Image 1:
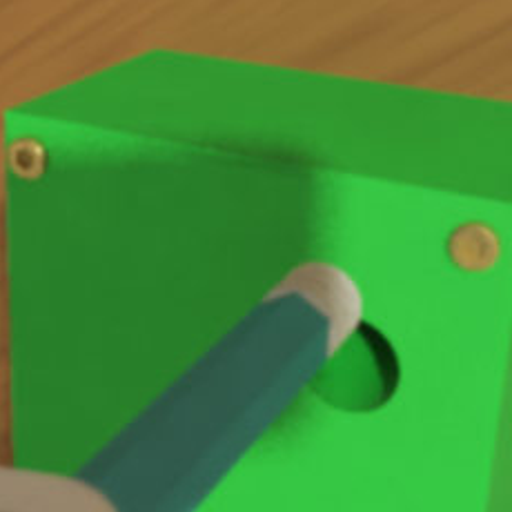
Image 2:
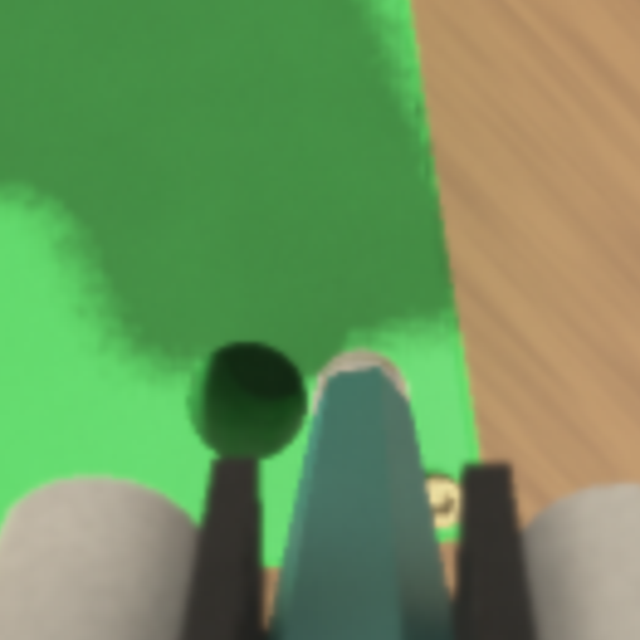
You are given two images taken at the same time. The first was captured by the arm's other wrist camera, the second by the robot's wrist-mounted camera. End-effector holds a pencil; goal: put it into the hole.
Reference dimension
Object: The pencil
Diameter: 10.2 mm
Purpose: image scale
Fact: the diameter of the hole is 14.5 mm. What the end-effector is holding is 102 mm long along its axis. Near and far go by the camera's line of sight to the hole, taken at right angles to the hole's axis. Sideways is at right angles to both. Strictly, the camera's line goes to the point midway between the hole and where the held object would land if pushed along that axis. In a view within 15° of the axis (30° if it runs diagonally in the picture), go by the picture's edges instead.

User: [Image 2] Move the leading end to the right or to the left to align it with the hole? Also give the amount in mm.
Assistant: Left, 13.5 mm
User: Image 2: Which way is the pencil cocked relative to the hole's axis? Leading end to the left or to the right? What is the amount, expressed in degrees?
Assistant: 0 degrees
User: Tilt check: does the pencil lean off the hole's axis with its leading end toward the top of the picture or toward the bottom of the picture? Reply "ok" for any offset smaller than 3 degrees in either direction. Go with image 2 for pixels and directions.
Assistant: ok
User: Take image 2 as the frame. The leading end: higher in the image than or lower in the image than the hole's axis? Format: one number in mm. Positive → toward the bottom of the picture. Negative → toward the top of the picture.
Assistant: -2.8
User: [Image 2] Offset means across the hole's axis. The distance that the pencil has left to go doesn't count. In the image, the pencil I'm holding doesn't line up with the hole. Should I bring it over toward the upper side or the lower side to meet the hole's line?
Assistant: lower
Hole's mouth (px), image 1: (348, 364)
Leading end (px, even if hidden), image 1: (324, 298)
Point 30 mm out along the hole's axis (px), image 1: (260, 472)
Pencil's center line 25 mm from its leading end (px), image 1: (240, 384)
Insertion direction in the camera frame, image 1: [0.43, -0.33, 0.84]
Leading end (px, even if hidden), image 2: (361, 394)
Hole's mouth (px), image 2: (247, 402)
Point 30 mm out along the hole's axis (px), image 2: (217, 460)
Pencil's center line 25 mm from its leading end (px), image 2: (360, 445)
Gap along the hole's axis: 10.5 mm
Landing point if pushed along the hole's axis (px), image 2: (361, 379)
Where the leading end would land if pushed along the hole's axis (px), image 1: (352, 269)
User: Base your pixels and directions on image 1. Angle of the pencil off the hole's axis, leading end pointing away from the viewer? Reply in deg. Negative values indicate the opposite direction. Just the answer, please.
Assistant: 0
